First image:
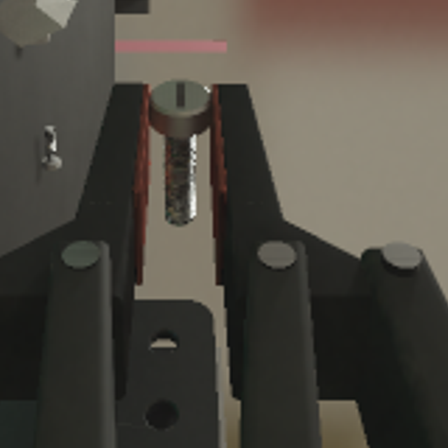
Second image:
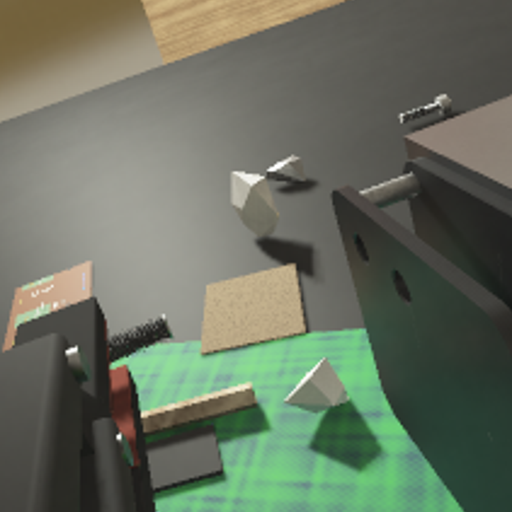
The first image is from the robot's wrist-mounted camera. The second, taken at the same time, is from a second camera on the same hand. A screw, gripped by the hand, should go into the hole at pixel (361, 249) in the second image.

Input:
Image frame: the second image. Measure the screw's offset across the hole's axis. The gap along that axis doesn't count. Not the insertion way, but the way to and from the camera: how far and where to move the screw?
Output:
9.9 mm farther from the camera
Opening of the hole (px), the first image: (163, 341)
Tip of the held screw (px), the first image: (179, 216)
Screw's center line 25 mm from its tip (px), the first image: (180, 111)
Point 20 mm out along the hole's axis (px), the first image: (163, 275)
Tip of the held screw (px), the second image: (168, 326)
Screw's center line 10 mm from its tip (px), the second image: (124, 344)
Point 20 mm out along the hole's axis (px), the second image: (270, 281)
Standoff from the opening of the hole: 43.6 mm
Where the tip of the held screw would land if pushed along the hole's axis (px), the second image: (376, 251)
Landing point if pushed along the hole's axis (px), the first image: (178, 375)
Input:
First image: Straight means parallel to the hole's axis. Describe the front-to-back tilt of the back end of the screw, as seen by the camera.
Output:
Leaning toward the camera
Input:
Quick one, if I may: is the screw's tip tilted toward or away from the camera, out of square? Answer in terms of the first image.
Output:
Away
